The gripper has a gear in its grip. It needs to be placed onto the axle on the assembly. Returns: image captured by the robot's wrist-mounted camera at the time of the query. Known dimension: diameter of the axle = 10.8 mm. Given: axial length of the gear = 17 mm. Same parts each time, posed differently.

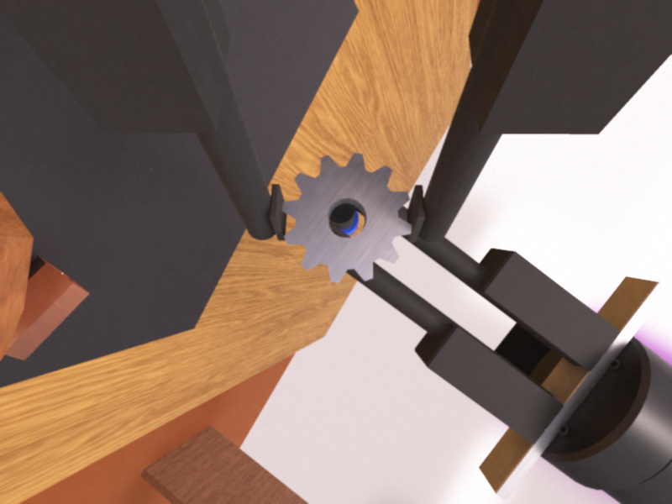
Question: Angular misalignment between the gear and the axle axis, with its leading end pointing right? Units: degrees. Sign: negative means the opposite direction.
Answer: 0
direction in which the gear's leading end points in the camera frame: [0.03, -0.02, 1.00]

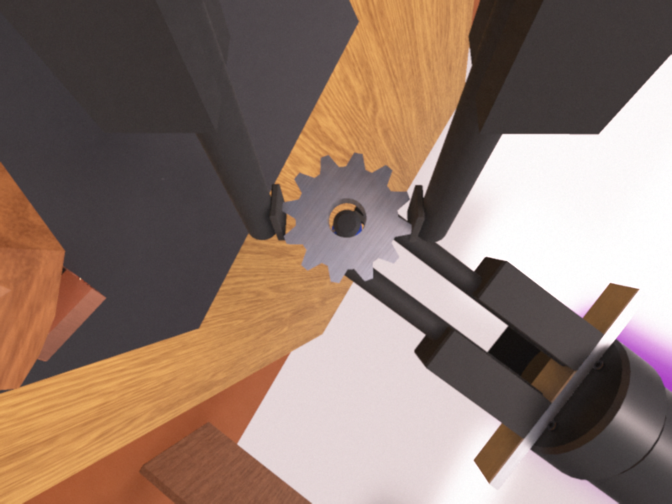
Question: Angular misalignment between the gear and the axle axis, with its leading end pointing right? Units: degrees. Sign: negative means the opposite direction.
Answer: 0
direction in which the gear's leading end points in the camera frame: [0.03, -0.02, 1.00]

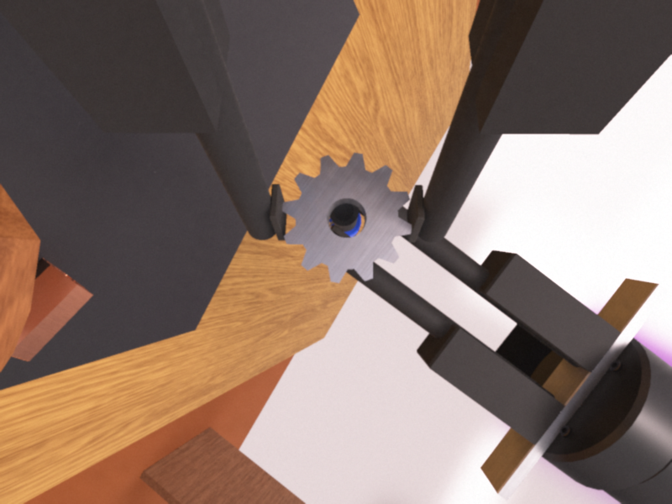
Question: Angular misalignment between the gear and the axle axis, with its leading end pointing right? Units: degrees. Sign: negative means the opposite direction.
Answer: 0
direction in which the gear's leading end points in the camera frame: [0.03, -0.02, 1.00]

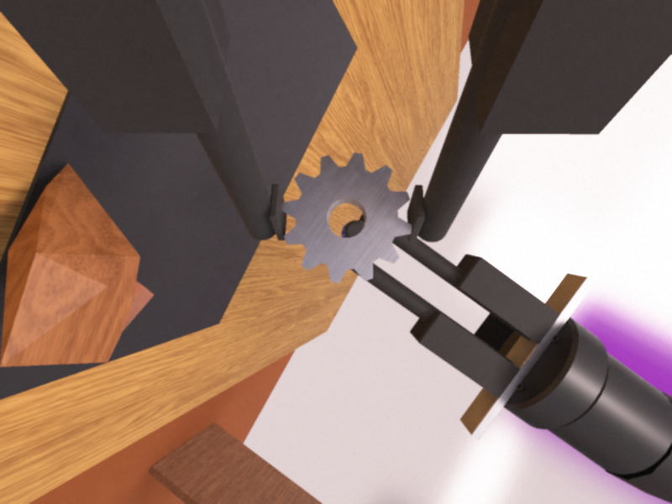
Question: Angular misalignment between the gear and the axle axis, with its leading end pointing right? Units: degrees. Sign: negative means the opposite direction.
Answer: 0
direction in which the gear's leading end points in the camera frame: [0.03, -0.02, 1.00]

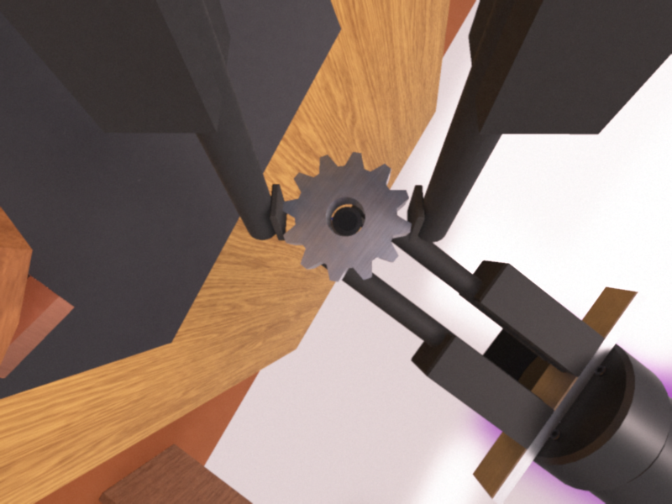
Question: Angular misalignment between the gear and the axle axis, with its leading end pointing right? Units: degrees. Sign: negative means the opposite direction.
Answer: 7
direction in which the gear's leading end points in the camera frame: [0.09, 0.02, 1.00]

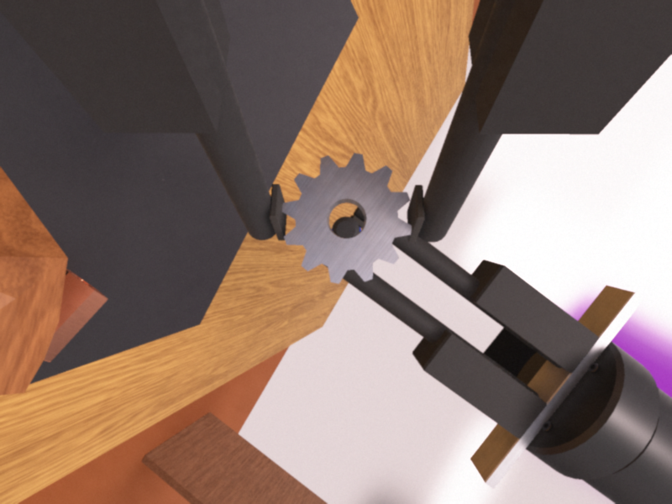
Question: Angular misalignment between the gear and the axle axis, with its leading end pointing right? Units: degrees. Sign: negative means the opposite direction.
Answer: 0
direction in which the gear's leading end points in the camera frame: [0.03, -0.04, 1.00]

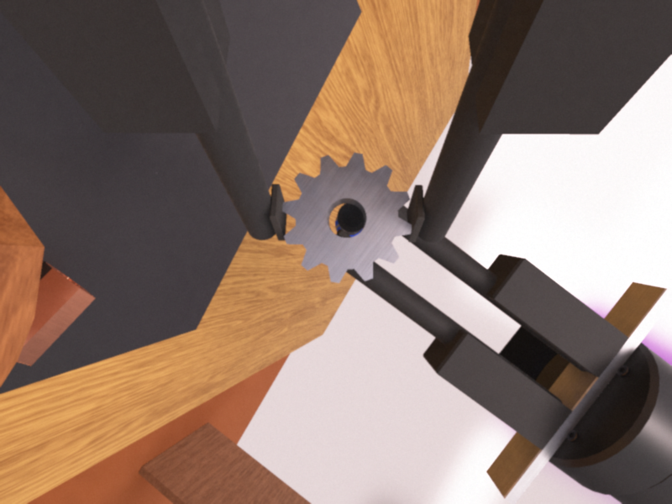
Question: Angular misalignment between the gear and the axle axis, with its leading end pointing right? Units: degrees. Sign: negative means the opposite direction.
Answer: 0
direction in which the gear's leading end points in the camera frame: [0.03, -0.02, 1.00]

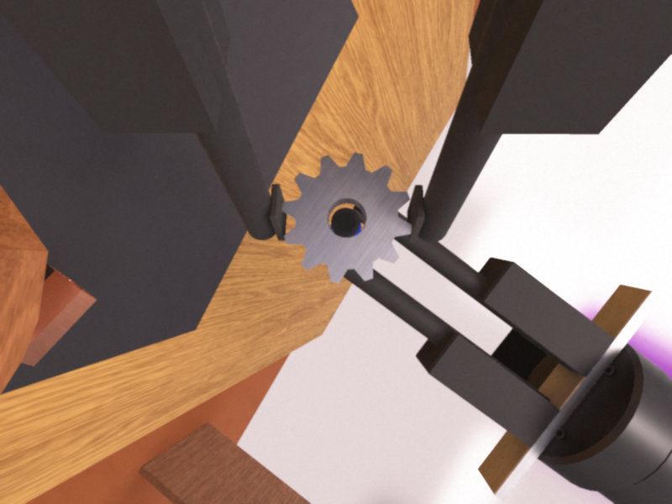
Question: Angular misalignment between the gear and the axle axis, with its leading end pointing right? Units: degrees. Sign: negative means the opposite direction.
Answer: 0
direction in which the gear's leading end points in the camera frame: [0.03, -0.02, 1.00]
